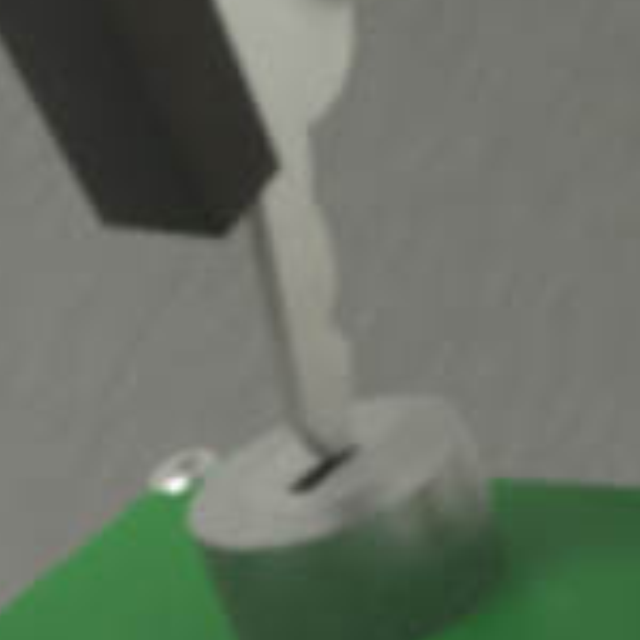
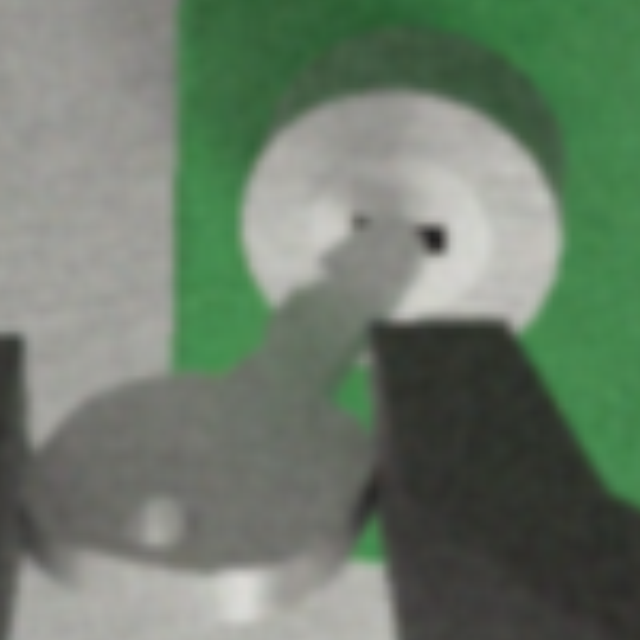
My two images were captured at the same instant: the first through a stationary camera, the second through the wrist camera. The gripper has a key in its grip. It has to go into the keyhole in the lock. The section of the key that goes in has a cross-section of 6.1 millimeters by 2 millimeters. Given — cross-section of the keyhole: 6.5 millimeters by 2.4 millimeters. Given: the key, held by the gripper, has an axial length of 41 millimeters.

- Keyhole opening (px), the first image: (324, 469)
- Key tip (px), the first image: (332, 452)
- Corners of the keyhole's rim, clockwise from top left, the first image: (285, 492), (340, 445), (363, 447), (308, 493)
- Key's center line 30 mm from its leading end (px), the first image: (251, 34)
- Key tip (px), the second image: (396, 228)
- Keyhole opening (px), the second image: (399, 235)
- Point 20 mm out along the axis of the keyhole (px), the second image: (361, 396)
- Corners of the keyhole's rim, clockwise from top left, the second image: (352, 215), (448, 225), (446, 256), (350, 245)
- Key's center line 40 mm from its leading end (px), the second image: (138, 570)
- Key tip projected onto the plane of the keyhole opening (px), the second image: (398, 218)
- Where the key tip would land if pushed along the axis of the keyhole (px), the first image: (338, 469)
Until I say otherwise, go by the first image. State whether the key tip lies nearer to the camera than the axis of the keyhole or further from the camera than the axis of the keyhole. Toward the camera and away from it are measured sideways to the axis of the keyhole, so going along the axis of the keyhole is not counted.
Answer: Nearer
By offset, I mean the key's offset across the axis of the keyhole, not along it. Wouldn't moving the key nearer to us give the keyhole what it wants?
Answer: No
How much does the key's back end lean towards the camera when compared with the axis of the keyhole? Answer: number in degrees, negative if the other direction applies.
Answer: -9
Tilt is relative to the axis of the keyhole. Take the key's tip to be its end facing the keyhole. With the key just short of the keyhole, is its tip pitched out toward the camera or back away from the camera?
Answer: Out toward the camera
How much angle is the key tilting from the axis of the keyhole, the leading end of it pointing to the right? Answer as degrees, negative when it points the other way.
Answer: -10
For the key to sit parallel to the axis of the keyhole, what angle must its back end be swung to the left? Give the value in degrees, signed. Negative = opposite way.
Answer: 10
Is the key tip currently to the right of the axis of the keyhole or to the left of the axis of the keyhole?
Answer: Right
